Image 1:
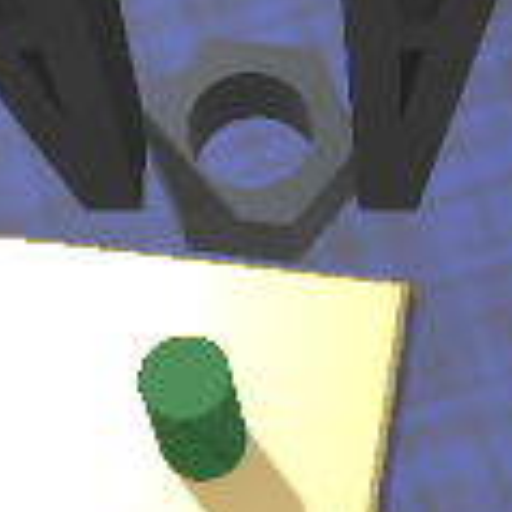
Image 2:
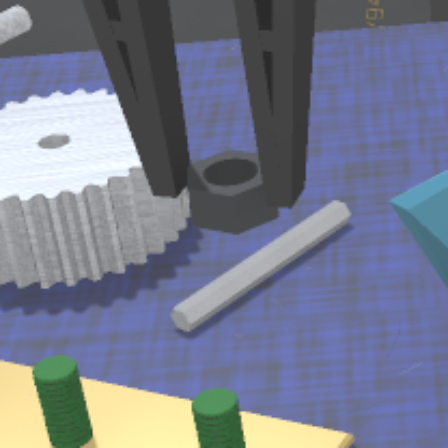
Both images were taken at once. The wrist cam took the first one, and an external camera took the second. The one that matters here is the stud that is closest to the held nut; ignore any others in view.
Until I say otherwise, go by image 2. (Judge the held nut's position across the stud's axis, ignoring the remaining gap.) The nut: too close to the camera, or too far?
Too close

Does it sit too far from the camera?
No.

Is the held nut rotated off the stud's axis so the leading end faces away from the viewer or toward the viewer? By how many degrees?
1° away

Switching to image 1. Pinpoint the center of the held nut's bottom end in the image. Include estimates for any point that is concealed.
[256, 173]

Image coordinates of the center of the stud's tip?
[183, 376]

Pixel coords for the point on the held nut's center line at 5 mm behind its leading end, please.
[251, 141]

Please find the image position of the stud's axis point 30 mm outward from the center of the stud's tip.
[136, 222]

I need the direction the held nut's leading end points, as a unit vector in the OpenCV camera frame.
[0.00, 0.27, 0.96]

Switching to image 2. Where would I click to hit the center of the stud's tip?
[214, 400]

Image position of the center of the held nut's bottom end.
[236, 211]

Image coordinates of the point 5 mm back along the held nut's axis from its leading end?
[232, 182]

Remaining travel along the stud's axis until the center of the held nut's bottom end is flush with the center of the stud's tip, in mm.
36 mm

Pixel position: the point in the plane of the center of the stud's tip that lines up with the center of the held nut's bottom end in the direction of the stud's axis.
[266, 403]

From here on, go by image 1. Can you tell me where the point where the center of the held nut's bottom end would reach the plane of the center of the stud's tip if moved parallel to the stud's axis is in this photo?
[294, 367]
